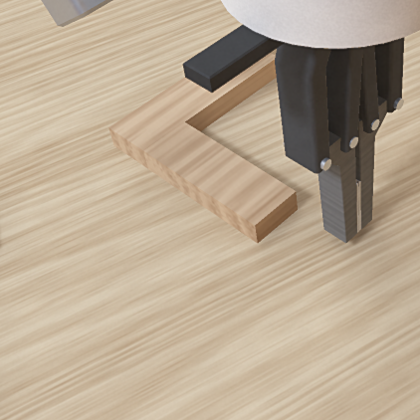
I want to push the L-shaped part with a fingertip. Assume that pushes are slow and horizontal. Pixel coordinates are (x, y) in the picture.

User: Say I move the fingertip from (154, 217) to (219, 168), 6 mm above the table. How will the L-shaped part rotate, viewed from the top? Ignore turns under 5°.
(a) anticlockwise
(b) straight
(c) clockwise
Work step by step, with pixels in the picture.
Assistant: In the picture, it goes mostly right.
The center of mass is at (207, 133).
The push's line passes below the center of mass.
Pushing right, below the center of mass, turns it counterclockwise.
Answer: a
